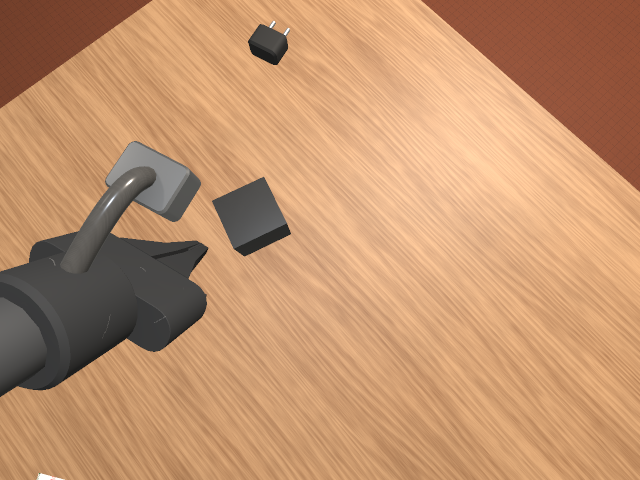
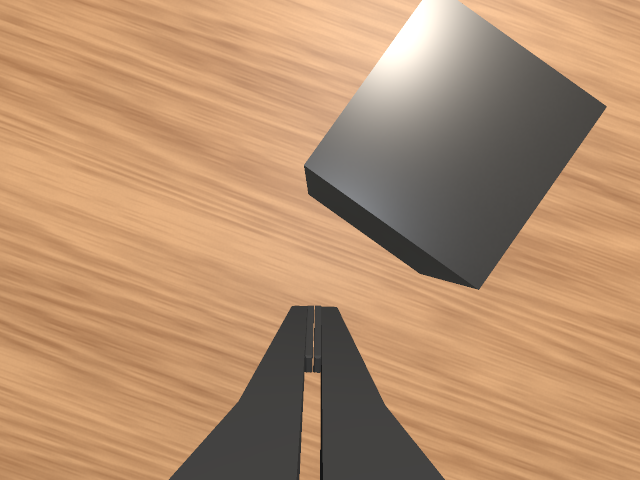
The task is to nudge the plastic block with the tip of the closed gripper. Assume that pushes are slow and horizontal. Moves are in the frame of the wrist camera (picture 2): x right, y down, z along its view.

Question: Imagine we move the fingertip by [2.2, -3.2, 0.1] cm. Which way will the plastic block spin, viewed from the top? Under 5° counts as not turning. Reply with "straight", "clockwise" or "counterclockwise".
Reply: straight
